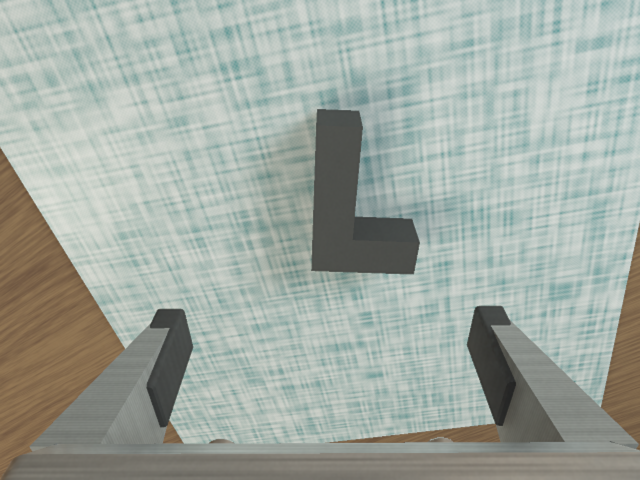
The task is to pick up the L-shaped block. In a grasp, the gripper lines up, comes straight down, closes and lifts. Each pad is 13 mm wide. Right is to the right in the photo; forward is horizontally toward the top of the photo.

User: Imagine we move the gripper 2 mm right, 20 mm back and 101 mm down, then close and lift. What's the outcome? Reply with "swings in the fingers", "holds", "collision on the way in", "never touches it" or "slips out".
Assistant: holds

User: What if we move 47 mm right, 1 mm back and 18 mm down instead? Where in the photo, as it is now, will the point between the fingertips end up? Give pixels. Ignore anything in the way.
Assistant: [478, 288]

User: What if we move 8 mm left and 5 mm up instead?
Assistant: [298, 341]

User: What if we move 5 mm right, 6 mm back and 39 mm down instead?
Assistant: [342, 264]

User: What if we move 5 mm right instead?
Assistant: [347, 327]

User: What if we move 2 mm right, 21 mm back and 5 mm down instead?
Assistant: [334, 366]

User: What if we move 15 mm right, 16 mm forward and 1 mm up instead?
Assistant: [388, 284]

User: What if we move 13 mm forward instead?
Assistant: [329, 289]
